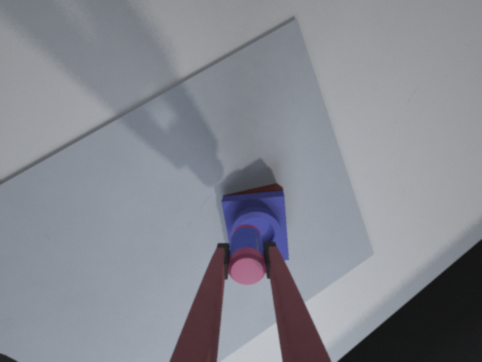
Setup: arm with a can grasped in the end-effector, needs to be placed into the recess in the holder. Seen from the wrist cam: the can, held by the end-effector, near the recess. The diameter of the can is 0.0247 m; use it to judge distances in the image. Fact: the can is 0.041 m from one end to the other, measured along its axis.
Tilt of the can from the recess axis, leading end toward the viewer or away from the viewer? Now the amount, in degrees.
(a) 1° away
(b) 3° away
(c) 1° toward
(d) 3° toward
b

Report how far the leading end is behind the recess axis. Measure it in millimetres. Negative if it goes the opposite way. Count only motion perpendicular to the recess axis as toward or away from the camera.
-8.9

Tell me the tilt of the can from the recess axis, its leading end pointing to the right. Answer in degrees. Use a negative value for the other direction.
-3

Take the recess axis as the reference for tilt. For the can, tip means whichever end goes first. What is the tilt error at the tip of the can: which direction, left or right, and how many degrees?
Left, 3°
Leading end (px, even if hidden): (246, 236)
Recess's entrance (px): (256, 234)
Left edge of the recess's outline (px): (238, 233)
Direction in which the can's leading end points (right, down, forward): [0.00, -0.28, 0.96]
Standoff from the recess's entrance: 16.3 mm
